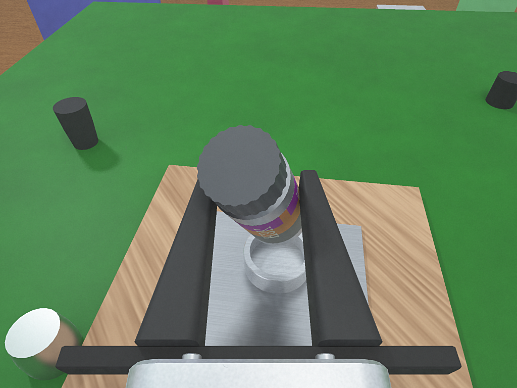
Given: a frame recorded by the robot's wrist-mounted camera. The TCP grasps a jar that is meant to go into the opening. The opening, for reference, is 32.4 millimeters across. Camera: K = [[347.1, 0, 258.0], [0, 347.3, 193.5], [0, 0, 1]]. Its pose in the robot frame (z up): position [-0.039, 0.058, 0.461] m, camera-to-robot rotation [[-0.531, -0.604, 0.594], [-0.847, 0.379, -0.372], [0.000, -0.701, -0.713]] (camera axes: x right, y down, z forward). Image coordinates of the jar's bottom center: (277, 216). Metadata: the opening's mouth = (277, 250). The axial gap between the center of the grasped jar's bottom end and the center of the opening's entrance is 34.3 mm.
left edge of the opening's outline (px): (249, 248)
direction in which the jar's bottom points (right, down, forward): [0.25, 0.32, 0.91]
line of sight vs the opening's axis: 35 degrees
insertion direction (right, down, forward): [0.00, 0.70, 0.71]
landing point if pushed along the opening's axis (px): (275, 255)

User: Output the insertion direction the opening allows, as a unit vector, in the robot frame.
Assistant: [0.00, 0.00, -1.00]

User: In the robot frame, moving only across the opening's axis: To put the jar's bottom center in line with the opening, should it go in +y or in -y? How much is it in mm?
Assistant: -y, 3.2 mm

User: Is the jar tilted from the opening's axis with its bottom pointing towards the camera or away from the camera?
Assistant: away

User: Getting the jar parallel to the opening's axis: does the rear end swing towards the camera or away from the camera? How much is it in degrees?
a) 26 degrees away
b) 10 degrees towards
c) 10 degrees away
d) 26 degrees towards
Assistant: a

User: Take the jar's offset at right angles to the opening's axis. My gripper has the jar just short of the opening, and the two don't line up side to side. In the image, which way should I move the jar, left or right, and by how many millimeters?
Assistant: Right, 1.2 mm

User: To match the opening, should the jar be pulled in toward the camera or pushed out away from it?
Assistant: Pushed out

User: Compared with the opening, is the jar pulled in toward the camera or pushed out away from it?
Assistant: Pulled in
